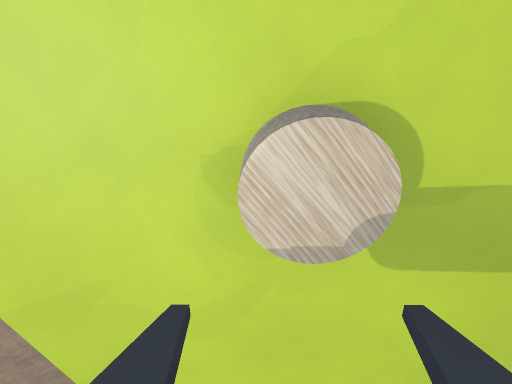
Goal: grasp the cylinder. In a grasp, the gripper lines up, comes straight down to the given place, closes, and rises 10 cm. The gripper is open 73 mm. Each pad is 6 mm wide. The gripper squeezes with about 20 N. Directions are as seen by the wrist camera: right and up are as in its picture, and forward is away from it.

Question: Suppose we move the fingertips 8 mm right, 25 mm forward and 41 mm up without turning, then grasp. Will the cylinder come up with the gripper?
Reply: Yes.

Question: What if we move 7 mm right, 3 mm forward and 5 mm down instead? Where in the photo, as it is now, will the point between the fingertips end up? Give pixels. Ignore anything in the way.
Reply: (314, 320)

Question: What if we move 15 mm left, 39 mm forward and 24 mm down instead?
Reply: (253, 332)

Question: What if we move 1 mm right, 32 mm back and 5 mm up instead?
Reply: (316, 332)

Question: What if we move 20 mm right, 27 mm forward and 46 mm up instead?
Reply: (334, 178)

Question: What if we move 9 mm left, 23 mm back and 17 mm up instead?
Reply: (271, 278)
